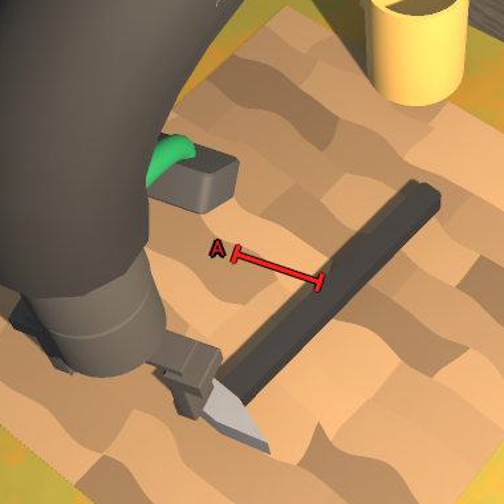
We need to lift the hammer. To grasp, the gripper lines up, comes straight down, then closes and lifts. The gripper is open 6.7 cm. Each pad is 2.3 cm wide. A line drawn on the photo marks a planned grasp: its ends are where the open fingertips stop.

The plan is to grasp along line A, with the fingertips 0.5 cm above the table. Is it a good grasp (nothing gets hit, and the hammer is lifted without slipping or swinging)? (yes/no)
no
